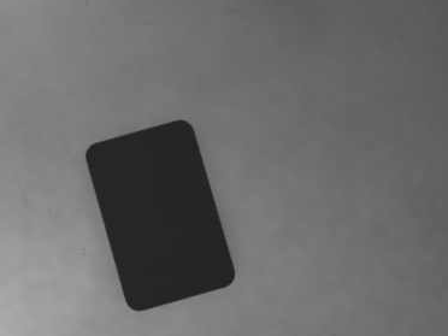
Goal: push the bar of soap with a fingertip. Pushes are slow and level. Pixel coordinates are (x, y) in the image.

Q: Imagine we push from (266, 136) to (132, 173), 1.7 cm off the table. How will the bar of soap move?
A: It slides, and turns counterclockwise by about 40° (seen from above).
